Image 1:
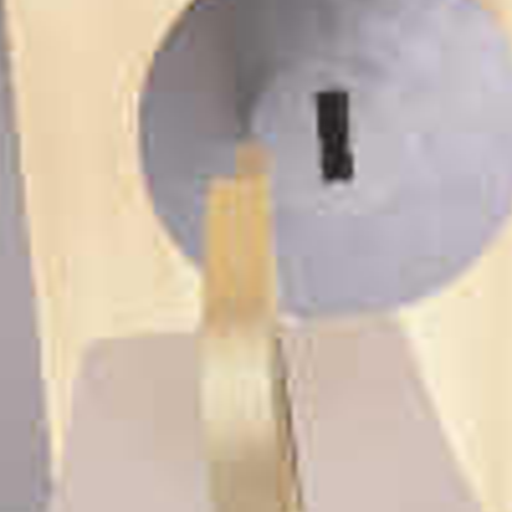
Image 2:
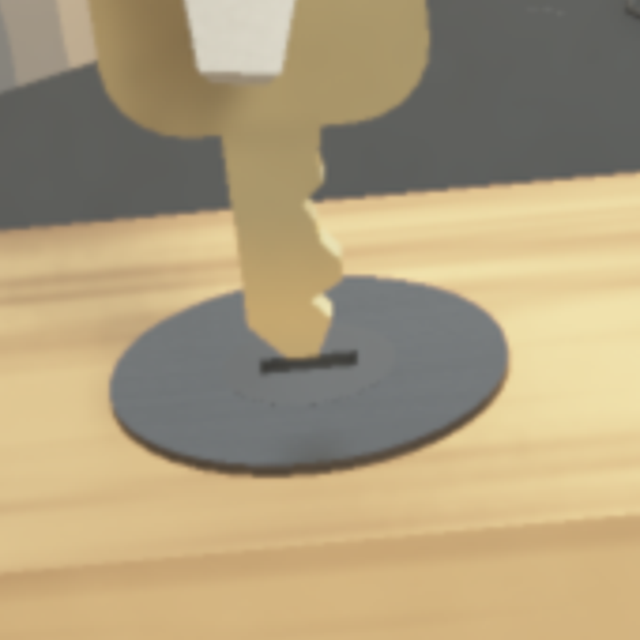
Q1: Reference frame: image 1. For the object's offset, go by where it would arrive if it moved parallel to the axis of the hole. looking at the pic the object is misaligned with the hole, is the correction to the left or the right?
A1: to the right

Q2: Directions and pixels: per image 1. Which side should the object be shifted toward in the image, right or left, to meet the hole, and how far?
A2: Right, 6 mm

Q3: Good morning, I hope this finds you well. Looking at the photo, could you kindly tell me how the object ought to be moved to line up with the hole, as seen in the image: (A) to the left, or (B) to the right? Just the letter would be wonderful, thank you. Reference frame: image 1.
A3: B

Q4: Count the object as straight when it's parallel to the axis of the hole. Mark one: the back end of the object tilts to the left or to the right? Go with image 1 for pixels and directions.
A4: left

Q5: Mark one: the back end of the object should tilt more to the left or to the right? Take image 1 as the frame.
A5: right
